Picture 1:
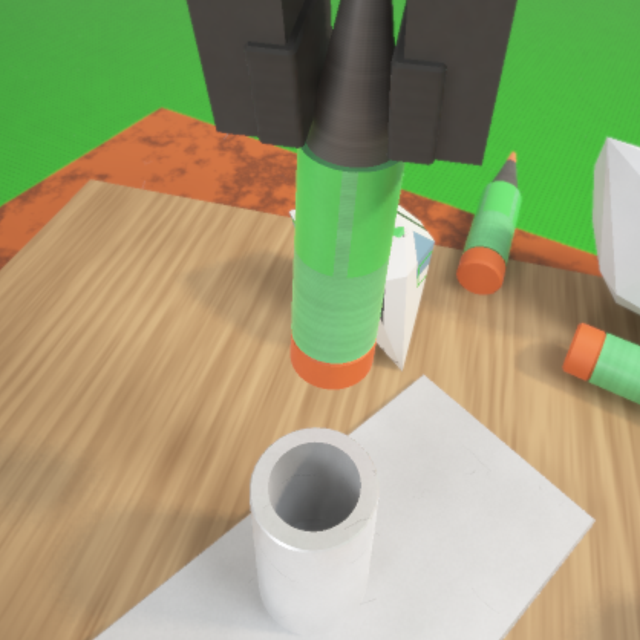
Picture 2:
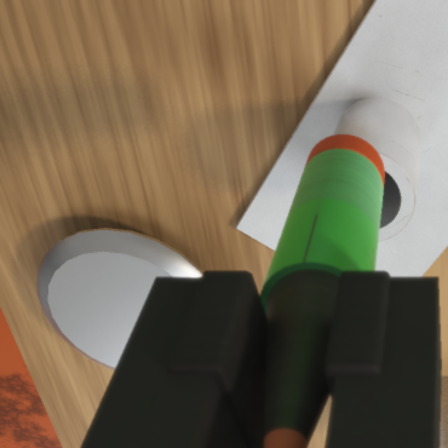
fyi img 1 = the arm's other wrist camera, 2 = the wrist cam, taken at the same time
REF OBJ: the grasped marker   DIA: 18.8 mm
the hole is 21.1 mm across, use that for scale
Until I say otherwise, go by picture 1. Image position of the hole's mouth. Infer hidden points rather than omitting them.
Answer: (314, 484)
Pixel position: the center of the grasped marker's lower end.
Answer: (331, 357)
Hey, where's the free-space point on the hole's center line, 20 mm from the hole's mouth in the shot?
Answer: (315, 434)
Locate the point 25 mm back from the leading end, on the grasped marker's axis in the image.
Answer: (339, 279)
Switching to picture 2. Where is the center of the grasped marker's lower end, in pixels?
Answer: (346, 170)
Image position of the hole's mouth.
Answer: (364, 198)
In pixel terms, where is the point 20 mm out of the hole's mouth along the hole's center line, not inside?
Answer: (356, 231)
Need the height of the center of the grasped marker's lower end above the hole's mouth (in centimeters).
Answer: 2.3
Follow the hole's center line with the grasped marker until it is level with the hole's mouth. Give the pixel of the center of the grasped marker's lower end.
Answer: (357, 137)
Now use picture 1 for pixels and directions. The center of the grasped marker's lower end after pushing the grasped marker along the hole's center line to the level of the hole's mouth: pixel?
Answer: (329, 415)
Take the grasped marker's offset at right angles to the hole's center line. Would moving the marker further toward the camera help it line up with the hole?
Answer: Yes
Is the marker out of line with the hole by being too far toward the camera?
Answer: No
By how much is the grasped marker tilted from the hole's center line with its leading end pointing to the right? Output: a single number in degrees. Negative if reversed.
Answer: -2
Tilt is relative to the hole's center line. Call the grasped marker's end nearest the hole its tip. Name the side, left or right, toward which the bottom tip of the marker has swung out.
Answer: left
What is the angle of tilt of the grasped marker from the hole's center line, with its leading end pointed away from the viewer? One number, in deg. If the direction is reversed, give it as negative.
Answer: 1
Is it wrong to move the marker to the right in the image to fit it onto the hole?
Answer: Yes
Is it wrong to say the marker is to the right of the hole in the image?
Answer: No
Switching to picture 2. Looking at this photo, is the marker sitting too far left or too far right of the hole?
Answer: It's sitting too far left.
